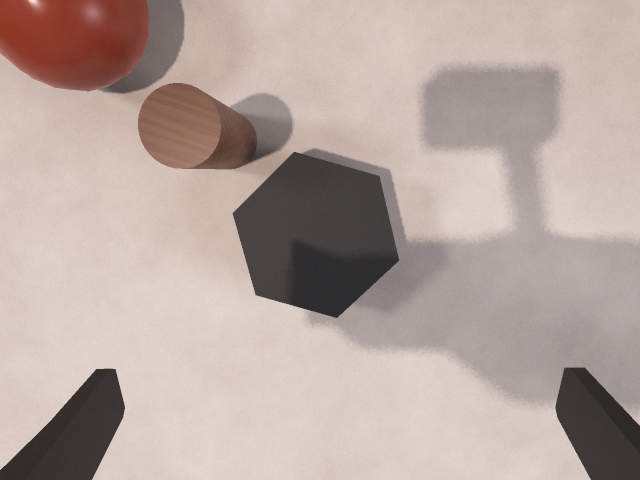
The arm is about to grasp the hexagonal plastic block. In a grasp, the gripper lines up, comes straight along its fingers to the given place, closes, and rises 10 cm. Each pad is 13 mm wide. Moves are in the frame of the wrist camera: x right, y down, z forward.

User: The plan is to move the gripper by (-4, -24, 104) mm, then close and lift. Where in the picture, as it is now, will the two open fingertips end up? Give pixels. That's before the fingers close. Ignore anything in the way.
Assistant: (212, 257) and (425, 255)

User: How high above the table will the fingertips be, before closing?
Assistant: 41 mm

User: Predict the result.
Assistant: The fingers miss it, and close on air.

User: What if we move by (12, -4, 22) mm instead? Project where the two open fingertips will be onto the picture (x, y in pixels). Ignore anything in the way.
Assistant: (200, 344) and (561, 343)

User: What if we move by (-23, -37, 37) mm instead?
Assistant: (95, 221) and (413, 217)

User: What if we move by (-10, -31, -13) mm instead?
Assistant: (37, 245) and (539, 239)

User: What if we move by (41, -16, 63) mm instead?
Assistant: (313, 283) and (582, 281)

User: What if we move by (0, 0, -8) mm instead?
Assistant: (102, 401) and (581, 401)

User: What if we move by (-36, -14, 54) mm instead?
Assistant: (82, 294) and (363, 292)
